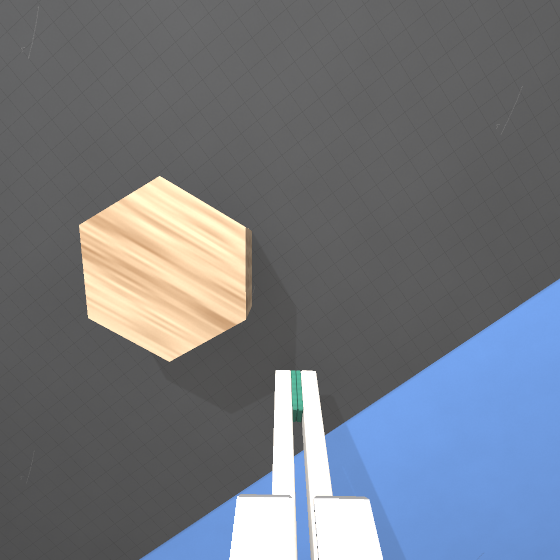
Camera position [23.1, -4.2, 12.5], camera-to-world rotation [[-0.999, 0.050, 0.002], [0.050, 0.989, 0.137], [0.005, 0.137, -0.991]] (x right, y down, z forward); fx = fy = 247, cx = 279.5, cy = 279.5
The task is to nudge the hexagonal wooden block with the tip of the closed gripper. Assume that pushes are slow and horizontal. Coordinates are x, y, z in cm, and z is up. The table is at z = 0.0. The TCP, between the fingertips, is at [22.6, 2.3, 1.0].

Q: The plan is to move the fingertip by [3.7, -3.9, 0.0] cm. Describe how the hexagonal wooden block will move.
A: It slides along with almost no turn.
